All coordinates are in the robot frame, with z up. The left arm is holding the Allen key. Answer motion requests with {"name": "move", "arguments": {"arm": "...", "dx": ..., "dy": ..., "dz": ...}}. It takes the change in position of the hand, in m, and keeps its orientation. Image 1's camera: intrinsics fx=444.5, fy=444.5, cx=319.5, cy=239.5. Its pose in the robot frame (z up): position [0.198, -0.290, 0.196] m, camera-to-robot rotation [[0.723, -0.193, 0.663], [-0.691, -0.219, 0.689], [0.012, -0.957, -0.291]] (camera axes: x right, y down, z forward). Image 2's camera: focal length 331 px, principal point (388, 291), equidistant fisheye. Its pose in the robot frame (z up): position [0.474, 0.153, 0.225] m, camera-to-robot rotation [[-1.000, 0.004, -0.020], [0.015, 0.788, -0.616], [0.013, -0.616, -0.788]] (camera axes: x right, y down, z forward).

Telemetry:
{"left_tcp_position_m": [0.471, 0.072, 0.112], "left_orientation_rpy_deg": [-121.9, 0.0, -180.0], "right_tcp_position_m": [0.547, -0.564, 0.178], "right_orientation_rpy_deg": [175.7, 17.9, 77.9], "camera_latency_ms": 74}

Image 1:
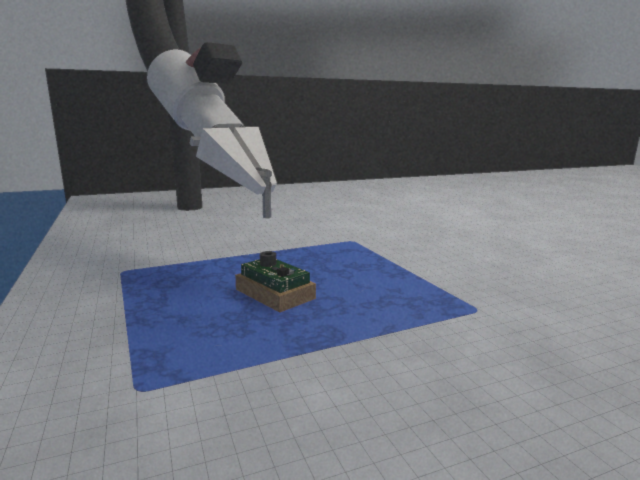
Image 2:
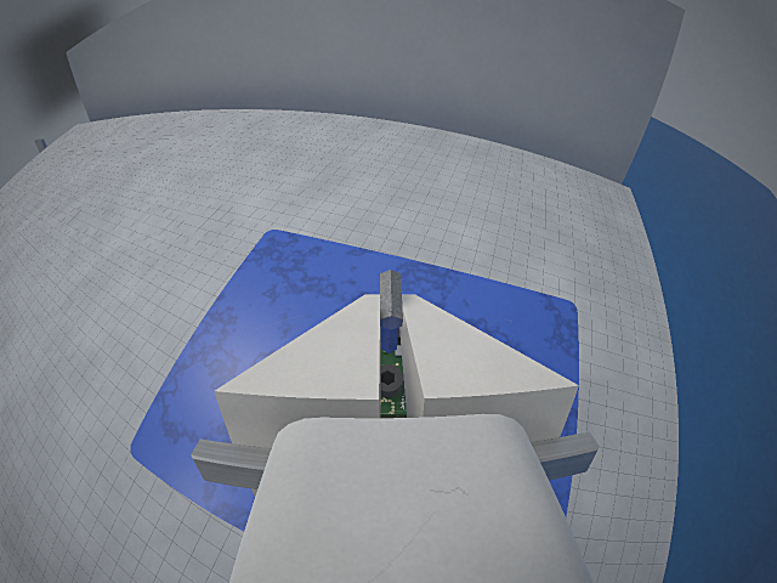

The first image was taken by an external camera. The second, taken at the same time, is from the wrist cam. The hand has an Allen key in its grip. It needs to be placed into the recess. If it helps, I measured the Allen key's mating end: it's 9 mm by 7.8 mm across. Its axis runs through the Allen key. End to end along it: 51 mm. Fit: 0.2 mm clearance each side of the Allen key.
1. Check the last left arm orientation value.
[-121.9, 0.0, -180.0]
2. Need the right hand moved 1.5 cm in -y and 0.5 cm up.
{"name": "move", "arguments": {"arm": "right", "dx": 0.000, "dy": -0.015, "dz": 0.005}}
